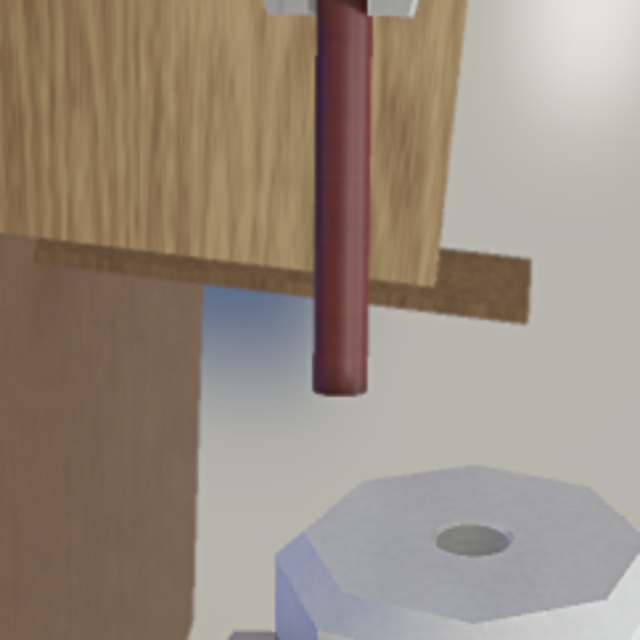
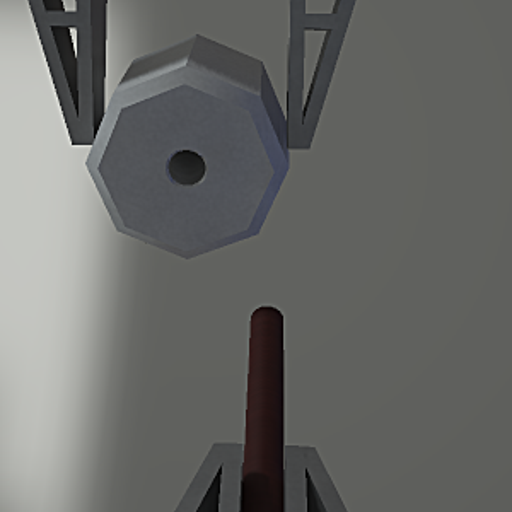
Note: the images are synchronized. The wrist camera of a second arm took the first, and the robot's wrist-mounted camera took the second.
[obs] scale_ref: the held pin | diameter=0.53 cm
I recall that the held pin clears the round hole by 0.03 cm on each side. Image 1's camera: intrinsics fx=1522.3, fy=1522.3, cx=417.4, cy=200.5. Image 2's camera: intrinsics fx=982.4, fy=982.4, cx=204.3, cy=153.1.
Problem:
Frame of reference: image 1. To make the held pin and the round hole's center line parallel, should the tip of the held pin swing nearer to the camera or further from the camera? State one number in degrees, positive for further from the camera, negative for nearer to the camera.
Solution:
8
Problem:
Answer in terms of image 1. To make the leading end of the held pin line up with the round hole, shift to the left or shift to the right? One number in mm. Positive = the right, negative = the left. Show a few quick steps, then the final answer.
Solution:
Tip at (340, 390), round hole at (472, 536)
Gap along the axis ≈ 2.7 mm
Pushed straight in, it lands at (340, 416)
Its miss has a component of 131.8 px to the left
Scale that way ≈ 11.29 px/mm
Offset = 131.8 / 11.29 = 11.7 mm
=> 11.7
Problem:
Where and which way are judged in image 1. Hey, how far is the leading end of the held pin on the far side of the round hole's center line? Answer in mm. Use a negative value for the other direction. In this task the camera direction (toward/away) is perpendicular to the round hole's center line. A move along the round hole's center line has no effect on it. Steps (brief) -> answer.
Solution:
Image 1: tip at (340, 390), round hole at (472, 536)
Image 2: tip at (267, 319), round hole at (186, 168)
Let g be the gap along the axis, d the offset away from image 1's camera, and s the offset to the right in image 1
s ≈ -11.7 mm
In image 1 it looks 13.4 mm out along the axis: 0.89 g + 0.45 d + 0.02 s = 13.4
In image 2 it looks 20.4 mm out along the axis: 0.34 g + 0.9 d + 0.28 s = 20.4
Solving: g = 2.5 mm, d = 25.4 mm
=> 25.4
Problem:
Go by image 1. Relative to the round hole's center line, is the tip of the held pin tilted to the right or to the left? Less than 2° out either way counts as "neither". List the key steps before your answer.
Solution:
Tip at (340, 390)
30 mm back along its center line: (343, 77)
If it were straight, that would be at (338, 82)
The difference has a component of 3.3 px to the right
At about 10.8 px/mm, that's 3.3 / 10.8 = 0.3 mm
Its rear end leans asin(0.3 / 30) = 1° that way, so its tip points to the left
=> neither
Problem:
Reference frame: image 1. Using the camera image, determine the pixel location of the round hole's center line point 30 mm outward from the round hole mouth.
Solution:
(479, 174)
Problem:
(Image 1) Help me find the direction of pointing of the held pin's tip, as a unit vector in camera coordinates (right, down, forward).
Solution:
[-0.02, 0.99, 0.12]
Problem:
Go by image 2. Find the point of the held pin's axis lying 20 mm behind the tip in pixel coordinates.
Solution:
(265, 401)
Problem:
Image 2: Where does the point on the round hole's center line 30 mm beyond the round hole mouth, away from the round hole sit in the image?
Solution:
(166, 245)
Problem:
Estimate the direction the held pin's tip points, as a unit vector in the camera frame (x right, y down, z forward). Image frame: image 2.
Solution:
[0.07, -0.44, 0.90]
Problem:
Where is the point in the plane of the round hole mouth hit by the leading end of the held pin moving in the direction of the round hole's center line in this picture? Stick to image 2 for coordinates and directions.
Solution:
(267, 312)
